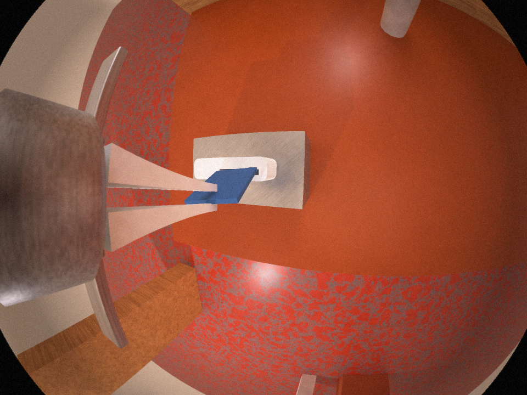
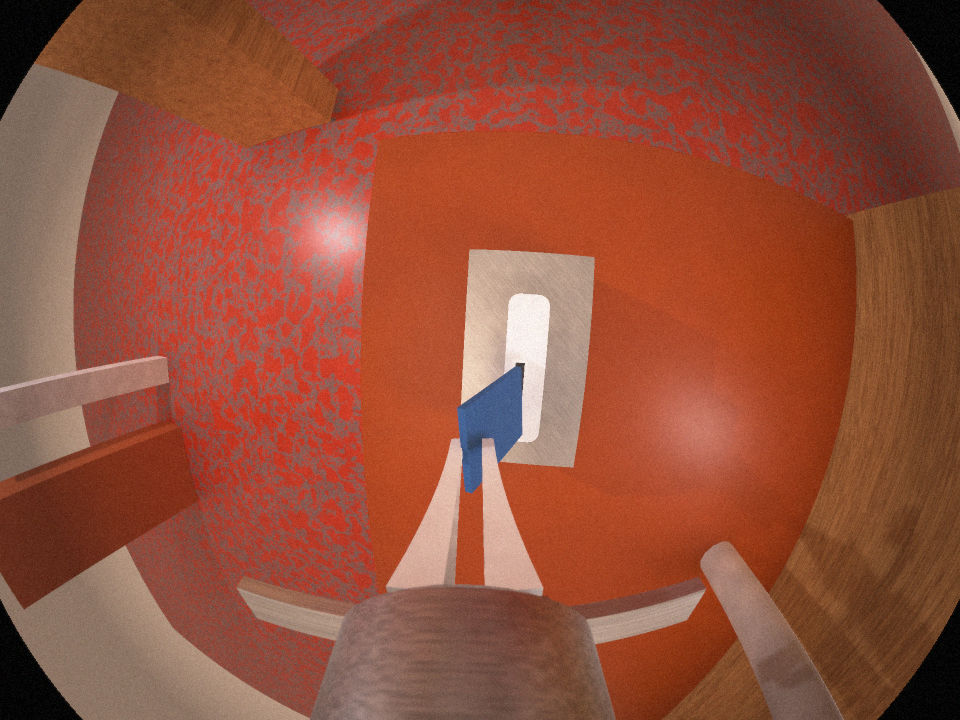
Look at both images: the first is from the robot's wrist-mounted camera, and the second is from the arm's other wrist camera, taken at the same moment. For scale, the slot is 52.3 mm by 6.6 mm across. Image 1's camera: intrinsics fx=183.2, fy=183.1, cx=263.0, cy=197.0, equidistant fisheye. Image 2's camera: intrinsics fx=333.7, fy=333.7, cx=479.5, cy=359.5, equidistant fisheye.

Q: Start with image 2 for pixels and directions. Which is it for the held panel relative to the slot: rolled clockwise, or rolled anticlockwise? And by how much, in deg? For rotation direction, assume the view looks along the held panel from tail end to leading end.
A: Anticlockwise, 4°

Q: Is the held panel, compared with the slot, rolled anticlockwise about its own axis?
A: Yes

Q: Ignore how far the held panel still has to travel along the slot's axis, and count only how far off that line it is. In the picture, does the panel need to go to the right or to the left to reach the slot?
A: It needs to go to the left.

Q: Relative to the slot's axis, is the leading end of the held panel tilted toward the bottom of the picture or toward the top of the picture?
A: Up

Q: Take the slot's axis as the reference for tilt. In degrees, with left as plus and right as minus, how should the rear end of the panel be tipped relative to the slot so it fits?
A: -20°
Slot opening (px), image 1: (238, 171)
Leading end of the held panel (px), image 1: (236, 170)
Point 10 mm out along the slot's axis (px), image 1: (234, 171)
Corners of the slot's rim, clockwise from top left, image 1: (219, 168), (258, 169), (258, 175), (219, 174)
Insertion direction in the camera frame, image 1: [0.33, -0.15, 0.93]
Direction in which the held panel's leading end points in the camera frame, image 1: [0.17, -0.47, 0.87]
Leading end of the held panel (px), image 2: (519, 401)
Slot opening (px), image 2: (517, 399)
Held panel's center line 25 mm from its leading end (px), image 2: (504, 416)
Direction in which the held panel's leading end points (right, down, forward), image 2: [0.47, -0.25, 0.85]

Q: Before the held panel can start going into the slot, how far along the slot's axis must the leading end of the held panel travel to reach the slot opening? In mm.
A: Can't tell exactly from this far: roughly 0 to 9 mm. A closer look would help.
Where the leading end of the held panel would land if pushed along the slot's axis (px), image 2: (519, 399)
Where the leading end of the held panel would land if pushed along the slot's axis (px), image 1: (238, 170)

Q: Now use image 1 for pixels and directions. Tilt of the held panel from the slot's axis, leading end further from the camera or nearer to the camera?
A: Further

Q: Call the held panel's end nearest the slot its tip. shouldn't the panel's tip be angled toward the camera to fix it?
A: yes
